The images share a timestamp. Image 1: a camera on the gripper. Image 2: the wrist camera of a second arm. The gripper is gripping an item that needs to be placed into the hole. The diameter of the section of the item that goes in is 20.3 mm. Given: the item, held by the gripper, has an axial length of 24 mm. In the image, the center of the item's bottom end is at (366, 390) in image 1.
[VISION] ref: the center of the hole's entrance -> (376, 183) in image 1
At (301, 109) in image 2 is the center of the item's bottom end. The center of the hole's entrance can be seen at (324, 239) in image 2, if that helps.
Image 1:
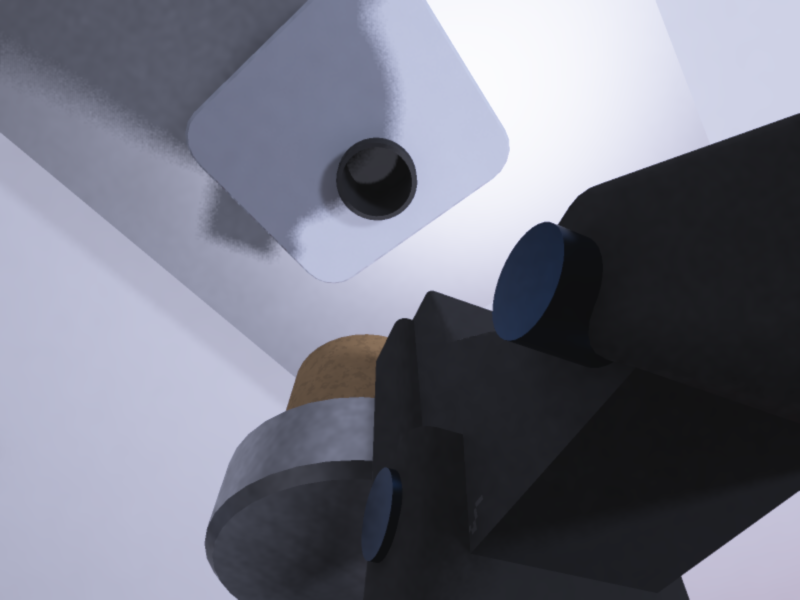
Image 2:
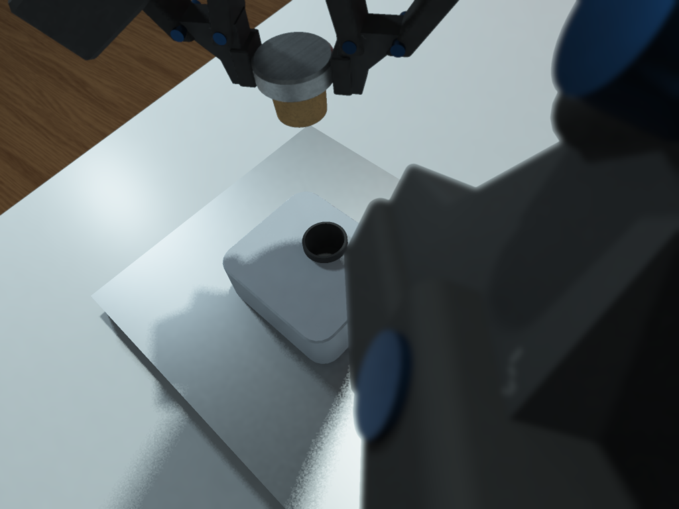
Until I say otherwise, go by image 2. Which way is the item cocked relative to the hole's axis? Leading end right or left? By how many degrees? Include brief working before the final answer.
Leading end at (301, 109)
20 mm back along its center line: (293, 64)
If it were straight, that would be at (294, 64)
The difference has a component of 0.1 px left
At about 2.92 px/mm, that's 0.1 / 2.92 = 0.0 mm
Its tail end leans asin(0.0 / 20) = 0° that way
=> 0°

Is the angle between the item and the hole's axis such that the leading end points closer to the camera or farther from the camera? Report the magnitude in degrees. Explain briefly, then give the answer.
Leading end at (301, 109)
20 mm back along its center line: (293, 64)
If it were straight, that would be at (294, 64)
The difference has a component of 0.1 px farther from the camera
At about 1.81 px/mm, that's 0.1 / 1.81 = 0.1 mm
Its tail end leans asin(0.1 / 20) = 0° that way
=> 0°
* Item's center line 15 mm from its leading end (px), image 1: (362, 487)
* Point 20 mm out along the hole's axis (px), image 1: (375, 208)
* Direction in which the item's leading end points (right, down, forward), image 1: [-0.03, -0.54, 0.84]
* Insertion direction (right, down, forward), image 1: [-0.03, -0.54, 0.84]
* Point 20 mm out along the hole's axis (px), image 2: (320, 216)
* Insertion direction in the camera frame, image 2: [0.07, 0.55, 0.83]
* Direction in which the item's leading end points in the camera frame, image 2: [0.08, 0.55, 0.83]
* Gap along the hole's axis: 85.9 mm
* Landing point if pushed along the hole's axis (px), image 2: (324, 239)
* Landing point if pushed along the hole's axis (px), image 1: (376, 182)
